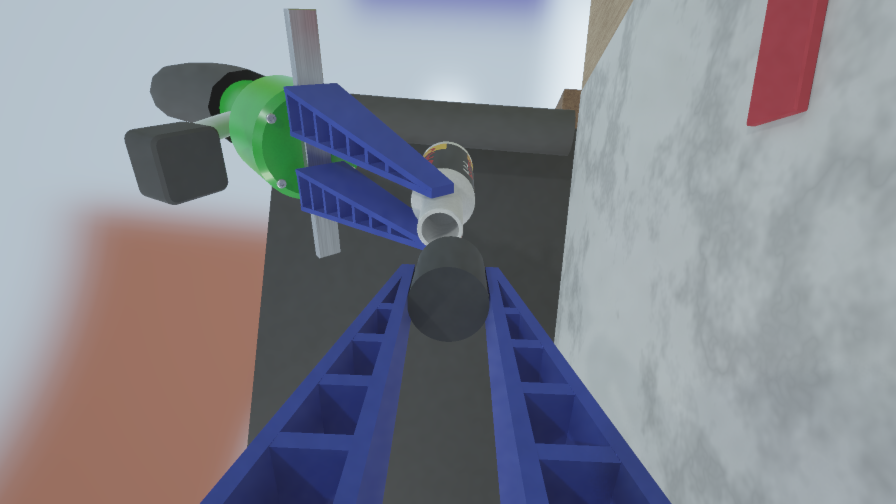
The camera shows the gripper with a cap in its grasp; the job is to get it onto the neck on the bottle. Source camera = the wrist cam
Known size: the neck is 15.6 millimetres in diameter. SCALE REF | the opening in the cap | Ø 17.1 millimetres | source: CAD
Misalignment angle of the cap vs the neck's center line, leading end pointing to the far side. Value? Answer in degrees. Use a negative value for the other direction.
9.7

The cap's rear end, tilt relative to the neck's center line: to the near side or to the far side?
Near side

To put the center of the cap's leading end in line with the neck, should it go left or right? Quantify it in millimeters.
Left, 4.1 mm

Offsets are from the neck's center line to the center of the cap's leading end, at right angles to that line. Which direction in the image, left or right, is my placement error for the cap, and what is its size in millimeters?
Right, 4.1 mm

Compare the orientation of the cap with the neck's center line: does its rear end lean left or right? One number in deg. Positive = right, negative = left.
-0.7

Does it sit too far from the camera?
Yes.

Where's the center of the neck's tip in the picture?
(440, 230)

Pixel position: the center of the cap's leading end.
(450, 268)

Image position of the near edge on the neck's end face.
(441, 208)

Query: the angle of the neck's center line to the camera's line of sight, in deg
25.4 degrees

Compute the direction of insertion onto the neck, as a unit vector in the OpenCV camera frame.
[0.04, -0.48, 0.87]

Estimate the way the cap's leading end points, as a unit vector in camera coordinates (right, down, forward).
[0.05, -0.33, 0.94]

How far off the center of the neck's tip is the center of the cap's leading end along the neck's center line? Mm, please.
22.2 mm

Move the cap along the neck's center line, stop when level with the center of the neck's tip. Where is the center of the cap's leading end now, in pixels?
(451, 235)

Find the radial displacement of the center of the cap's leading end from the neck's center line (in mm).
4.4 mm
